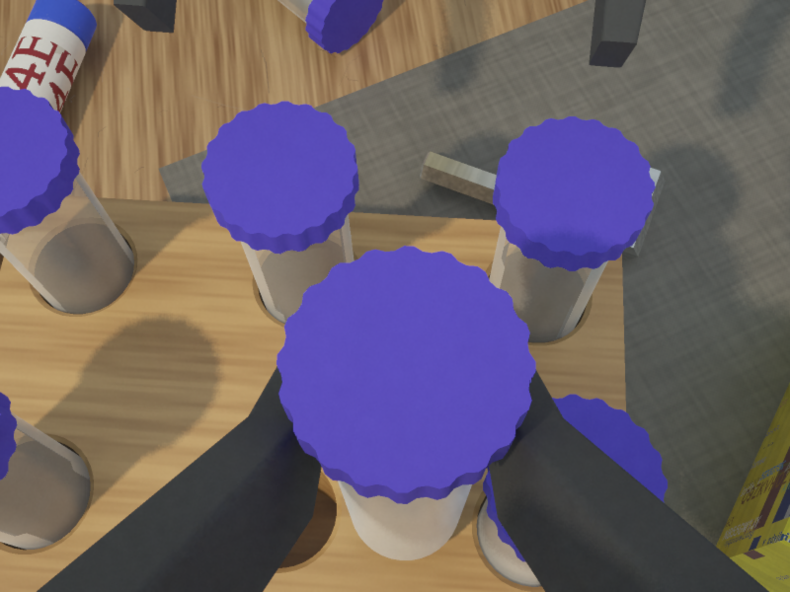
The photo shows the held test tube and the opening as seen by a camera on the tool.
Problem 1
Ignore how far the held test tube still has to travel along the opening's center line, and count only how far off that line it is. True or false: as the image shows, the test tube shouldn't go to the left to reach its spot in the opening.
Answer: False

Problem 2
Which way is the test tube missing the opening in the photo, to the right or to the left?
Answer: It's missing it to the right.
